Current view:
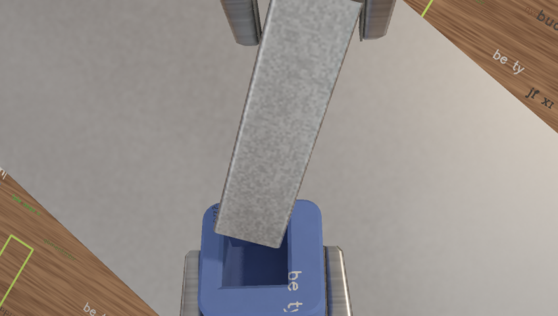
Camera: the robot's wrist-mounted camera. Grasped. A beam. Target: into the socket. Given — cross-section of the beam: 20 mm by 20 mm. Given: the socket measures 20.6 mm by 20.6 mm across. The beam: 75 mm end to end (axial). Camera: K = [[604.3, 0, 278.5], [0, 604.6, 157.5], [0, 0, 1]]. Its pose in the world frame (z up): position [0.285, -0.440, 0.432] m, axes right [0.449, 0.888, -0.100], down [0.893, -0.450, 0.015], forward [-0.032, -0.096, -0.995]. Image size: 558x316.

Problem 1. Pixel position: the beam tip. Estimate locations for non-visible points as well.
(251,218)
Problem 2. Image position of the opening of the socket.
(254,252)
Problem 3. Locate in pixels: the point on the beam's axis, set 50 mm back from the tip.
(293,73)
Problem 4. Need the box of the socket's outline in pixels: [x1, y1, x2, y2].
[220, 221, 288, 285]
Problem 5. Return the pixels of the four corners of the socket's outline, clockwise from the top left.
(223,223), (287,221), (288,283), (220,285)
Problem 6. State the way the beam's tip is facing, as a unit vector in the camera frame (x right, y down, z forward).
[-0.24, 0.79, 0.56]
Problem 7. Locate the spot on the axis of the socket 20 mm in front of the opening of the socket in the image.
(247,226)
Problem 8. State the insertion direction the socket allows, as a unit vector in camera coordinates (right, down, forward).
[0.07, 0.50, 0.86]
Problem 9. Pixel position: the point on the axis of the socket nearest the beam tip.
(250,235)
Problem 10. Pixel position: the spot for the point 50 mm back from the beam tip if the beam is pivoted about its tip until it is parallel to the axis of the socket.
(226,126)
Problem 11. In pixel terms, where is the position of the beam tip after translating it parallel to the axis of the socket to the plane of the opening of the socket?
(255,235)
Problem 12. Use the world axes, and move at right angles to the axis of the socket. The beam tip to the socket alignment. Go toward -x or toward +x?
+x
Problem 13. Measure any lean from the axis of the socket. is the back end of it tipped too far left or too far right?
right
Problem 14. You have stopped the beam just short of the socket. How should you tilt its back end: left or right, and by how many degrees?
Left, 24°
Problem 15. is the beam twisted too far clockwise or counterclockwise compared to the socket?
clockwise
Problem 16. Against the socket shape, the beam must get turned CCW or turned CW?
CCW
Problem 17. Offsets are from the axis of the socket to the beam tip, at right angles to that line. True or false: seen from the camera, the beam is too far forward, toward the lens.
False
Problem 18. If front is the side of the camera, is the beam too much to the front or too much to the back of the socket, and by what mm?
Too much to the back, 5.4 mm.
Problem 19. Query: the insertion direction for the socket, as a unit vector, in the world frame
[0.46, -0.25, -0.86]
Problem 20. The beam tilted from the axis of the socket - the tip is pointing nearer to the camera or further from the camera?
Nearer
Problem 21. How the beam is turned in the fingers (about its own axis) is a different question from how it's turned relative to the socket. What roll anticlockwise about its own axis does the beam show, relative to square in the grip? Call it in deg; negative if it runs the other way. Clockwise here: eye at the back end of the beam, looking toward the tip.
-4
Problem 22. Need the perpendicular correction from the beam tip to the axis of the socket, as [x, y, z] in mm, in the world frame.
[4.4, -2.1, 2.9]
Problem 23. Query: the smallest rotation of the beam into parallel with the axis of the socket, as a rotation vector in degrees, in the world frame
[24, 15, 8]
